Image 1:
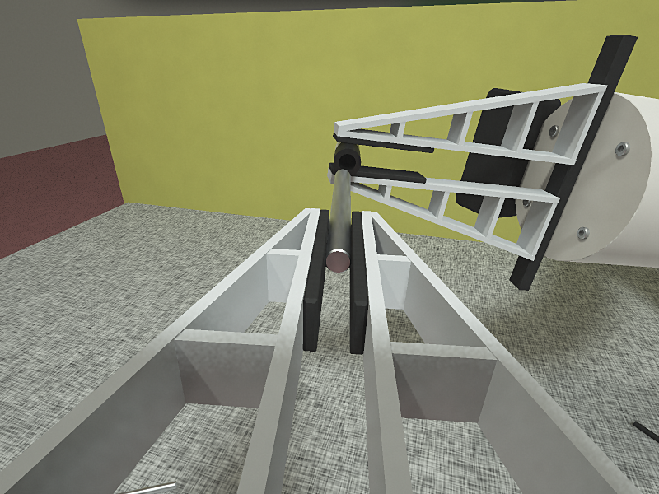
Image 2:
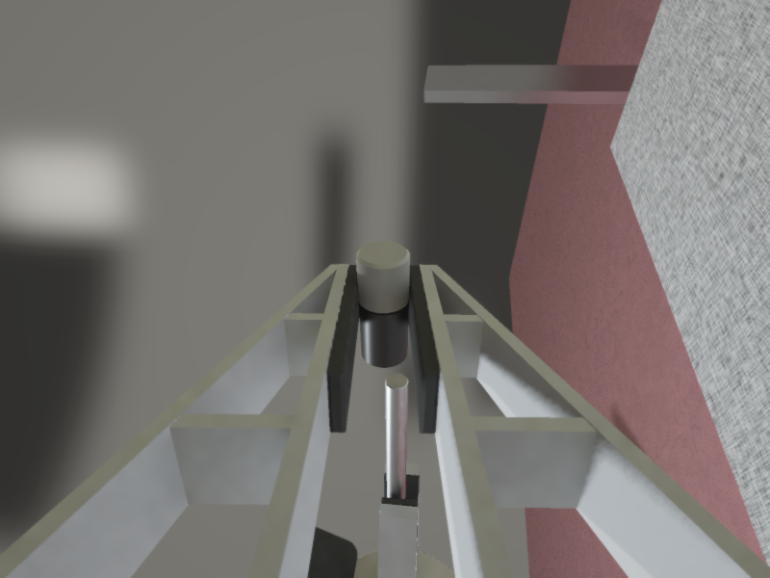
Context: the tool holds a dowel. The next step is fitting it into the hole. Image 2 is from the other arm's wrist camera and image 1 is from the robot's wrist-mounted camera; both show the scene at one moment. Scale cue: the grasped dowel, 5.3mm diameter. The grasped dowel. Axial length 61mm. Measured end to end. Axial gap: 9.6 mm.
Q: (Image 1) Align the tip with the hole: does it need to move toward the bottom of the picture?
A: no
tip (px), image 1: [342, 176]
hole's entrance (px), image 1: [347, 162]
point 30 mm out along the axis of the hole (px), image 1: [346, 187]
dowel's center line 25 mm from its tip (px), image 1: [341, 201]
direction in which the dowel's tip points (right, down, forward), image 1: [0.05, -0.45, 0.89]
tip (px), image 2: [396, 380]
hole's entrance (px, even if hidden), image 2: [384, 351]
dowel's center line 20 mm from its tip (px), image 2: [396, 437]
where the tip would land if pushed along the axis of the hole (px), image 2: [396, 348]
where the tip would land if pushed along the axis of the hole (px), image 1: [343, 169]
